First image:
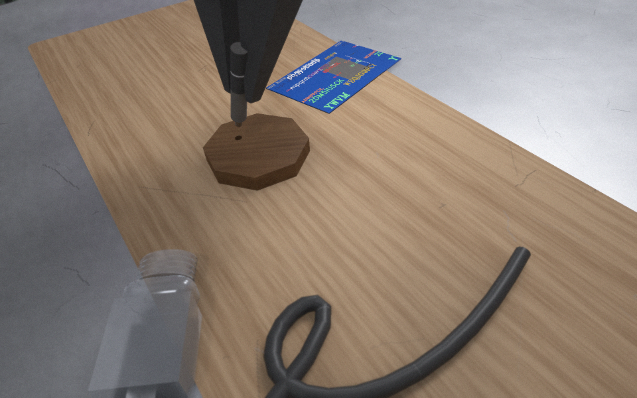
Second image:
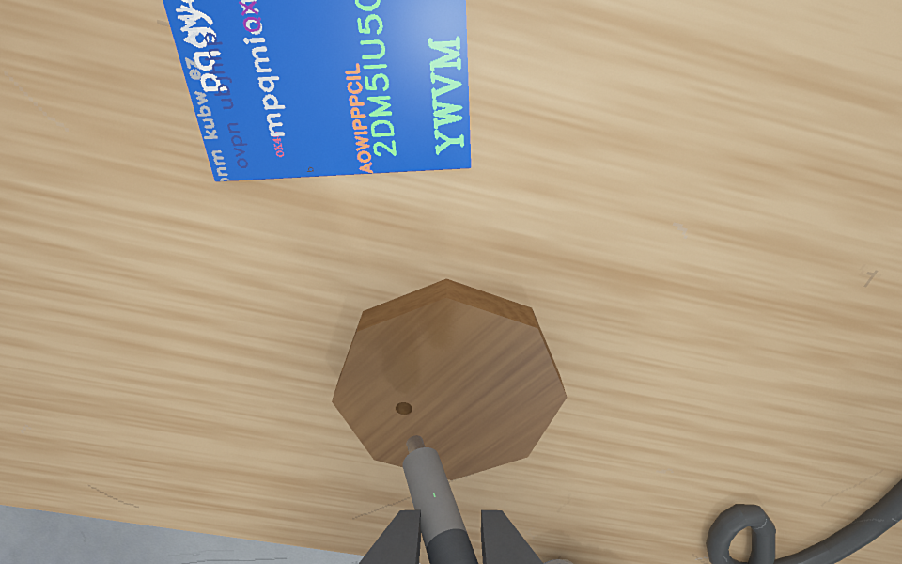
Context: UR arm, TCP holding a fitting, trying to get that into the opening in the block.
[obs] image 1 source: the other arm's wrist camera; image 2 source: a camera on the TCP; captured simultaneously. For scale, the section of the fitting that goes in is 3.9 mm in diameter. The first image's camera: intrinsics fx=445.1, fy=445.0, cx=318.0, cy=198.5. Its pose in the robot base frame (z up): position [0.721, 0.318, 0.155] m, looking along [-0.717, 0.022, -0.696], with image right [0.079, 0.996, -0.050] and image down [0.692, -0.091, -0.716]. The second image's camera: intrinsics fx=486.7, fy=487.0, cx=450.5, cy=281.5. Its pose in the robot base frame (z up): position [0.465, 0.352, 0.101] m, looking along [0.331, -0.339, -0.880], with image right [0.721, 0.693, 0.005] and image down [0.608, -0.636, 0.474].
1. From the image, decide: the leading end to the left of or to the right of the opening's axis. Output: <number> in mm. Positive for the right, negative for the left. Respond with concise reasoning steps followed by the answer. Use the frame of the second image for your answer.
Leading end at (414, 441), opening at (403, 409)
Gap along the axis ≈ 10.5 mm
Pushed straight in, it lands at (416, 409)
Its miss has a component of 13.2 px to the right
Scale that way ≈ 3.99 px/mm
Offset = 13.2 / 3.99 = 3.3 mm
=> 3.3

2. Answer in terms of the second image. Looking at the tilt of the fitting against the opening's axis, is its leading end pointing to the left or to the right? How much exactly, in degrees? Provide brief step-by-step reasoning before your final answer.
Leading end at (414, 441)
20 mm back along its center line: (438, 516)
If it were straight, that would be at (408, 519)
The difference has a component of 30.4 px to the right
At about 5.08 px/mm, that's 30.4 / 5.08 = 6.0 mm
Its back end leans asin(6.0 / 20) = 17° that way, so its leading end points to the left
=> 17° left

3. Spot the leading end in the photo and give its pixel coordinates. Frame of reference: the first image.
(238, 124)

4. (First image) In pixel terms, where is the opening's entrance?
(238, 137)

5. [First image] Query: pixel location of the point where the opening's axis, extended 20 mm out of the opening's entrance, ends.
(231, 106)

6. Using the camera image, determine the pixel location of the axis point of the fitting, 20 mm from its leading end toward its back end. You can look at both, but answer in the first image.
(239, 97)

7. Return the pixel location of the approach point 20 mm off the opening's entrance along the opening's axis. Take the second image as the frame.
(396, 474)

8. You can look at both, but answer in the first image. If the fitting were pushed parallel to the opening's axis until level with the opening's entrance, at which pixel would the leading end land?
(241, 140)
